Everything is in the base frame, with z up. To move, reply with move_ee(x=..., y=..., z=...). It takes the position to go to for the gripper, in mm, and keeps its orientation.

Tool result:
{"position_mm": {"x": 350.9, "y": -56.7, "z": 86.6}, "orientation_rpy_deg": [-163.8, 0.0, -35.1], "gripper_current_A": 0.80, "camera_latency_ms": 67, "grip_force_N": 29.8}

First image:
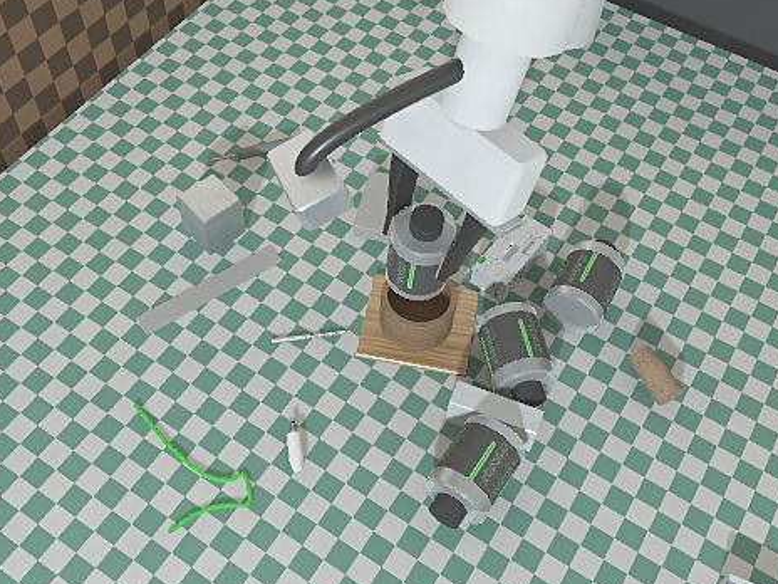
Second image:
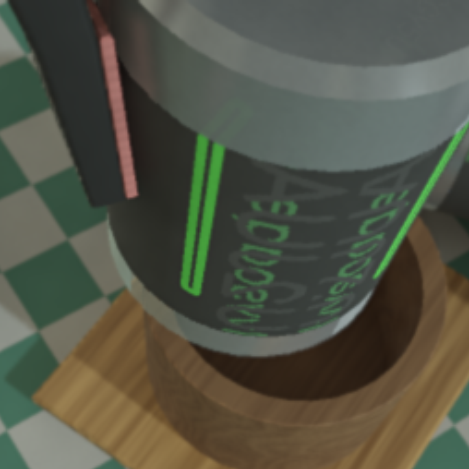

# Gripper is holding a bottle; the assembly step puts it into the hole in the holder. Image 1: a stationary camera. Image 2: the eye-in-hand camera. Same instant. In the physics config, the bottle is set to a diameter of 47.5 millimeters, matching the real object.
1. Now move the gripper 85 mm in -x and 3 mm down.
move_ee(x=265.9, y=-56.7, z=83.6)

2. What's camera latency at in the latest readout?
67 ms
